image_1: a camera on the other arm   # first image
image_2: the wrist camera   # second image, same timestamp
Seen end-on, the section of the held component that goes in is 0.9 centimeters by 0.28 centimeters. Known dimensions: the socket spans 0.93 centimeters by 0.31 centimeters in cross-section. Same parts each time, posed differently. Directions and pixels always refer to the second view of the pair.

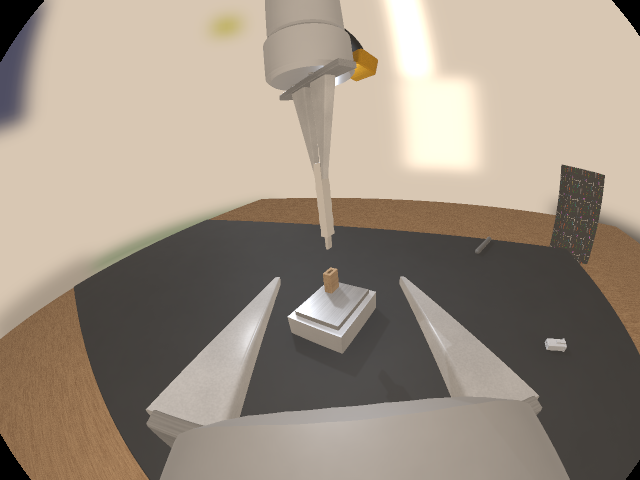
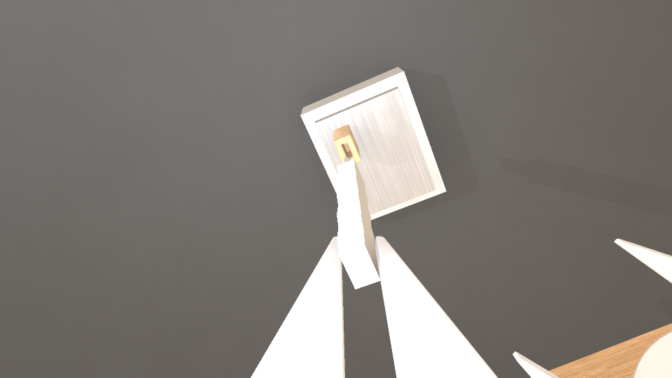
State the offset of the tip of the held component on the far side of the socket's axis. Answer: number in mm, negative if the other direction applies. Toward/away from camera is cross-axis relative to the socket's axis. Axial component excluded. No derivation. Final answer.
-2.0

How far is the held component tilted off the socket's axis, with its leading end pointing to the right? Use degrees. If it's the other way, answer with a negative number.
0
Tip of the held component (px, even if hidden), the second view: [349, 164]
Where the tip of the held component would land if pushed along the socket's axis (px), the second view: [347, 147]

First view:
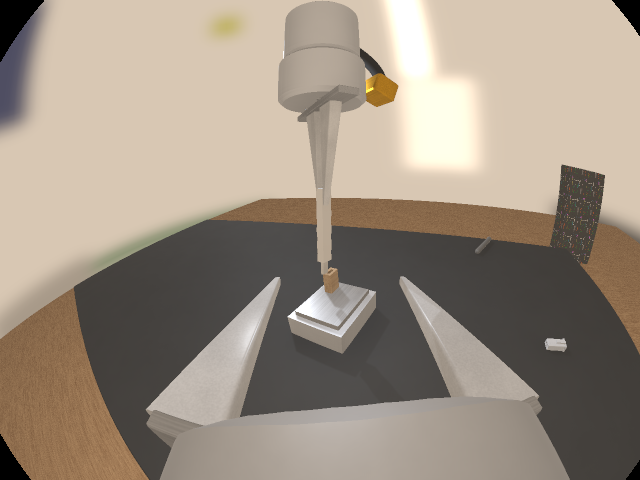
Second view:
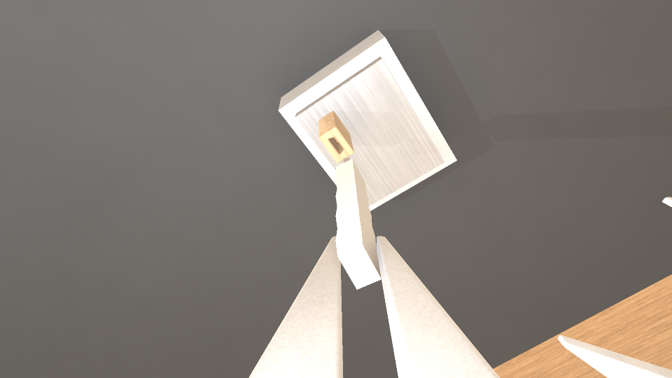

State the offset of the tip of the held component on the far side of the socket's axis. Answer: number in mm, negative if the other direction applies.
+9.1

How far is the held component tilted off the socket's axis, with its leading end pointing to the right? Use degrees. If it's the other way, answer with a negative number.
+2
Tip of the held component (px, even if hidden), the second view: [349, 164]
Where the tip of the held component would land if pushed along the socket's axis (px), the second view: [349, 161]

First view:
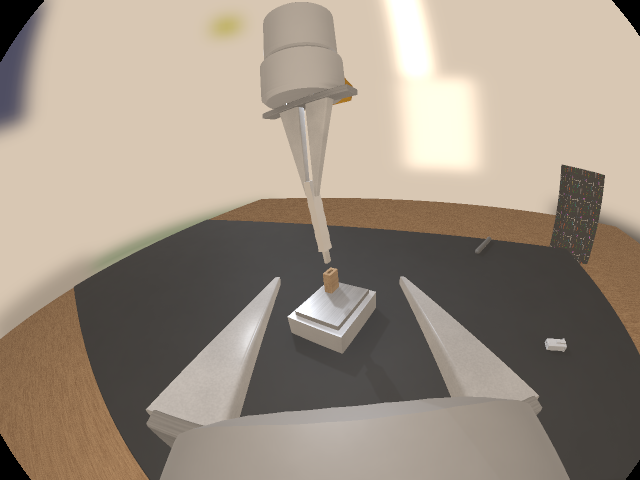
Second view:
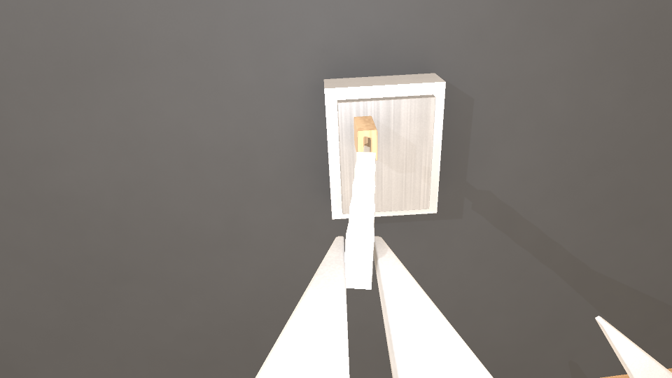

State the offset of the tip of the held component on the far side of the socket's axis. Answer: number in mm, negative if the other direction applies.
-0.8

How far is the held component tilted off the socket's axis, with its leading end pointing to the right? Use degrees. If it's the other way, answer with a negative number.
+7
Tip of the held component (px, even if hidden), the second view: [366, 153]
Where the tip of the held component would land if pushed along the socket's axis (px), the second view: [364, 145]

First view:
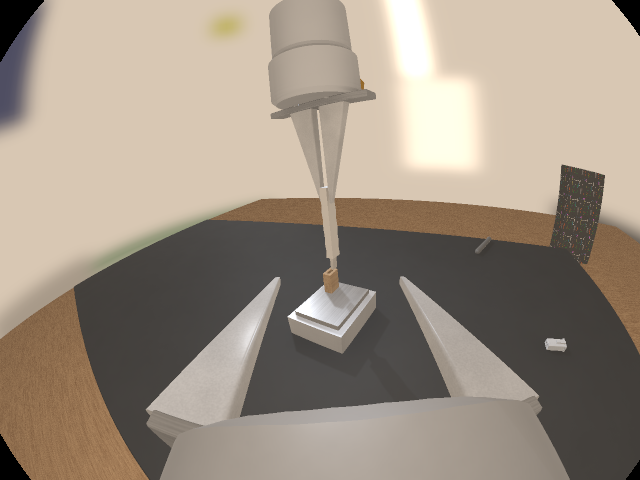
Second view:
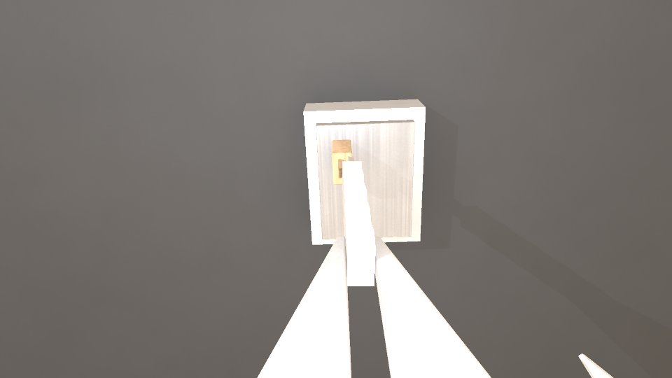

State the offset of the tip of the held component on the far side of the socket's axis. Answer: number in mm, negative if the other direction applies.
-3.0

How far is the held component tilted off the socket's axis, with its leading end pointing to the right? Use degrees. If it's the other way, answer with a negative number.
0
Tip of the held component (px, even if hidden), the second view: [350, 164]
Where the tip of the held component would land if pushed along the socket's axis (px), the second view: [350, 162]
